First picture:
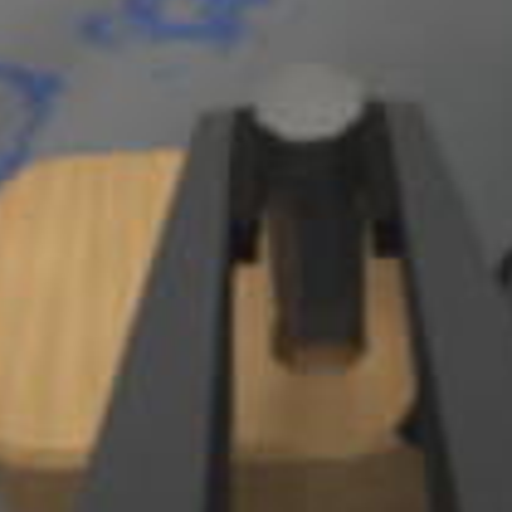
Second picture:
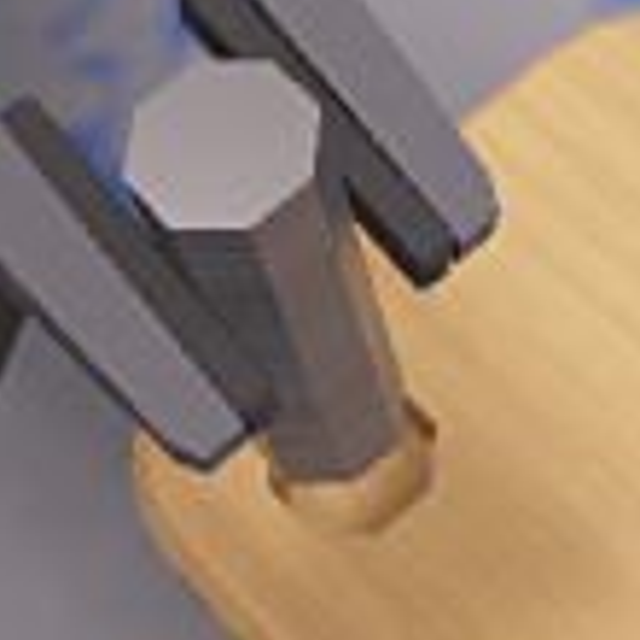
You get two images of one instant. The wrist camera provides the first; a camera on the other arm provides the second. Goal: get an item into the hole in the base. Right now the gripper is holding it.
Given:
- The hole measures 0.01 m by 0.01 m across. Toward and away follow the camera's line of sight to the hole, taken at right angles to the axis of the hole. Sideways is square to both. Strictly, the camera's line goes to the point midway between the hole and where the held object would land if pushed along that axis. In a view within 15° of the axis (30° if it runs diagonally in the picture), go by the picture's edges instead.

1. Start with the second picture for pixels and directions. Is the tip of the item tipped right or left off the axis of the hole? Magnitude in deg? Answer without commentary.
0°
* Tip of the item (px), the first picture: (320, 306)
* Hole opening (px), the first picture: (319, 339)
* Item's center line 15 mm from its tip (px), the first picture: (314, 207)
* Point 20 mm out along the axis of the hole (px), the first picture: (312, 212)
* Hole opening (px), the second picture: (351, 454)
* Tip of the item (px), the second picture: (326, 412)
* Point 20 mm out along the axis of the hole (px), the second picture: (286, 295)
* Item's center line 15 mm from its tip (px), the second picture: (276, 285)
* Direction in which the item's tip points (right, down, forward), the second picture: [-0.01, 0.52, 0.85]
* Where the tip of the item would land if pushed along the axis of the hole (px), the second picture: (343, 455)
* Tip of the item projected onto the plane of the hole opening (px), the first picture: (322, 341)
